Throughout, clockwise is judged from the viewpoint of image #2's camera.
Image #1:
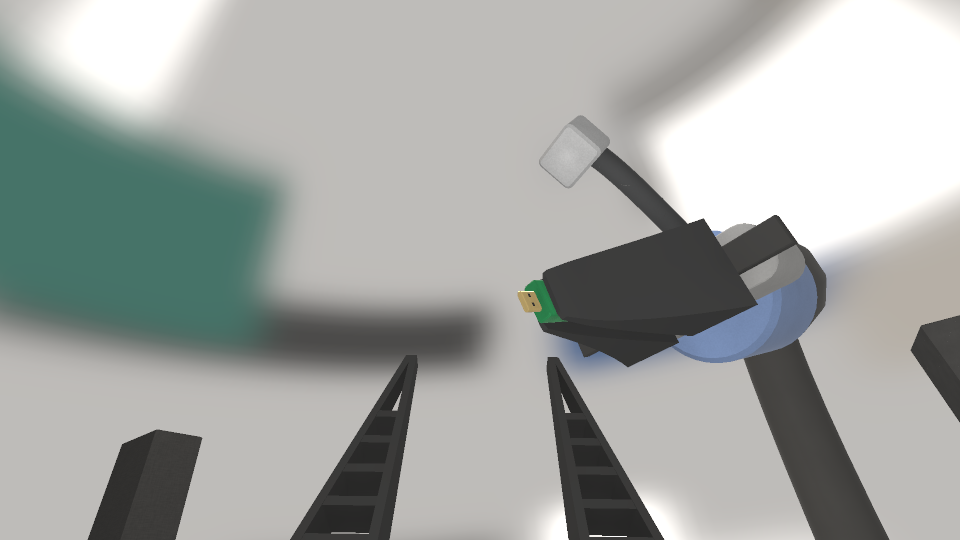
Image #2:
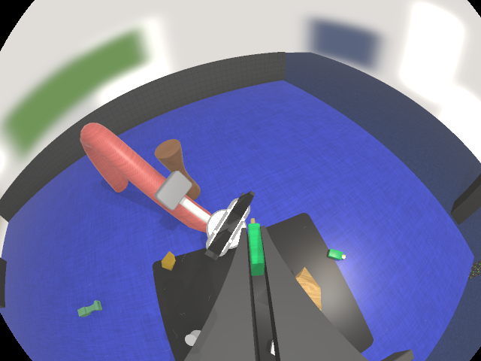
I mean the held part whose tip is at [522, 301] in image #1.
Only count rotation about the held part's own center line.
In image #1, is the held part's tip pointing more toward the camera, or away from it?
Toward
